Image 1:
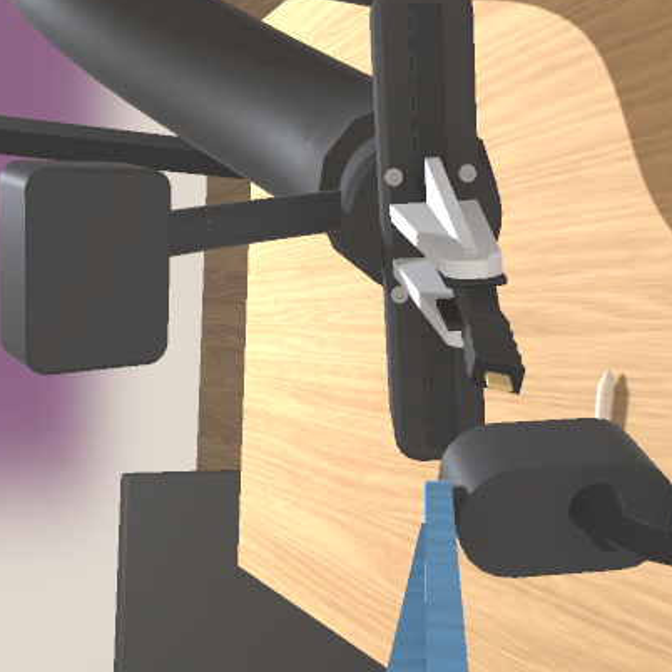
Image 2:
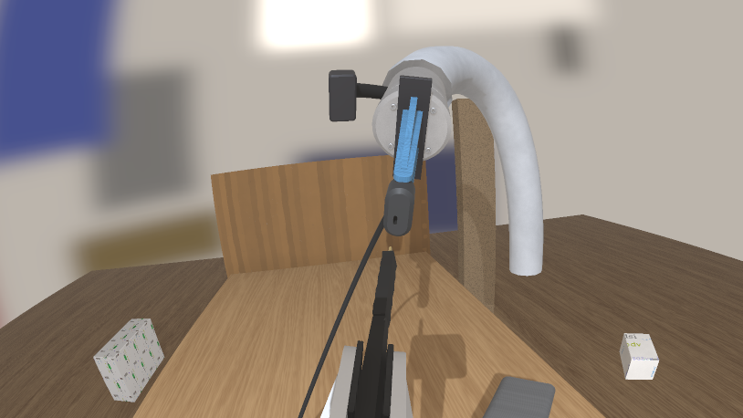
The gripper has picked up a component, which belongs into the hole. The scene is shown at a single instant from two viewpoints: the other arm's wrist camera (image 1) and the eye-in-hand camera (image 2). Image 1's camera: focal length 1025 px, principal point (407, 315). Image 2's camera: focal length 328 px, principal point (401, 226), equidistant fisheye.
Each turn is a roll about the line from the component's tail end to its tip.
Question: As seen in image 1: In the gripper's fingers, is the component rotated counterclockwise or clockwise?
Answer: Clockwise
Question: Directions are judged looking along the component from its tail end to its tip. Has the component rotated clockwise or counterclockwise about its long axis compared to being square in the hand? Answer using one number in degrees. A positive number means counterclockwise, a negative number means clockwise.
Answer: 15
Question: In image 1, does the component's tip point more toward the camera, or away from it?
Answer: Toward
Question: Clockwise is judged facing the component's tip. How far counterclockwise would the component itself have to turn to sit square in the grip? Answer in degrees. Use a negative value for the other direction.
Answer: 15
